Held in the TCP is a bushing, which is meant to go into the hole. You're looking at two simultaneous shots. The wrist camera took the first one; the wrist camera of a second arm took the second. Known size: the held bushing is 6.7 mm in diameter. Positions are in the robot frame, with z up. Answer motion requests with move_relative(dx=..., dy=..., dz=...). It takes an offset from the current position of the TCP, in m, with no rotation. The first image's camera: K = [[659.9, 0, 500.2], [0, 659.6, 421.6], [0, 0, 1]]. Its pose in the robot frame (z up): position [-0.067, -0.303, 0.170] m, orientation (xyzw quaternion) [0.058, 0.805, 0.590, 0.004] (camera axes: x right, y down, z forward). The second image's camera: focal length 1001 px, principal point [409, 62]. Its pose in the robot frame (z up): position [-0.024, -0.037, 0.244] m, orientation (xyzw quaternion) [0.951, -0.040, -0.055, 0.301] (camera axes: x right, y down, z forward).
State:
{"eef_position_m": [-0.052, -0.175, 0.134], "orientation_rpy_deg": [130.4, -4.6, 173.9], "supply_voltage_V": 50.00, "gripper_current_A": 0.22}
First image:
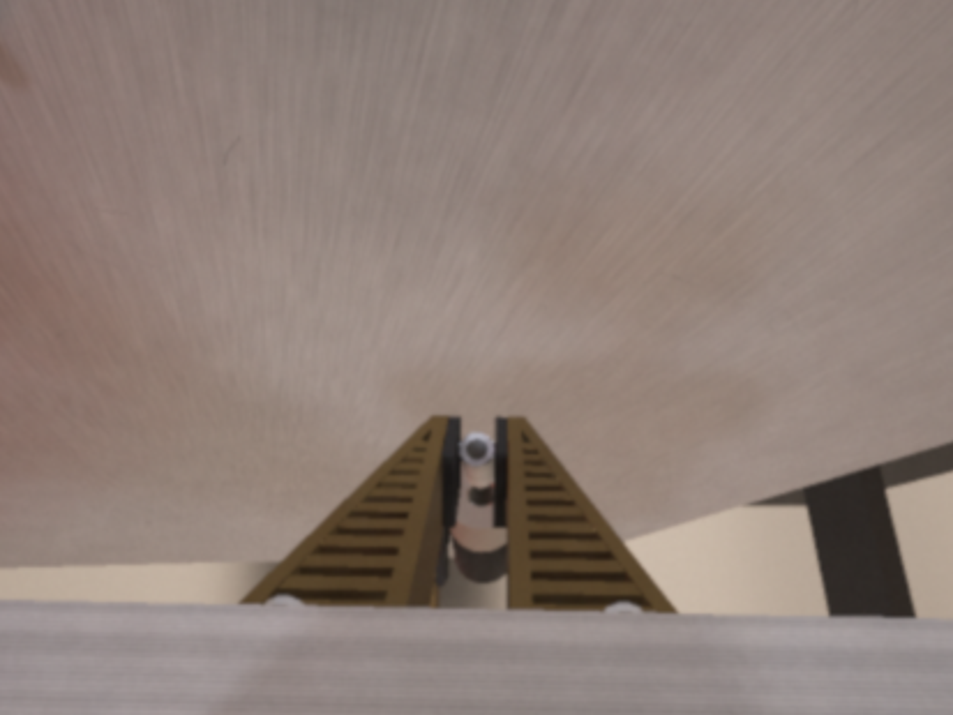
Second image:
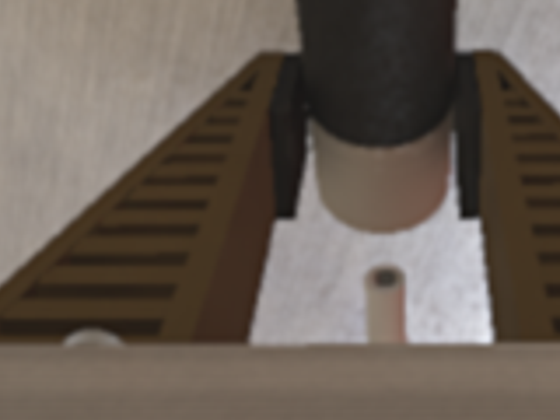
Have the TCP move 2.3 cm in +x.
move_relative(dx=0.023, dy=0.000, dz=0.000)
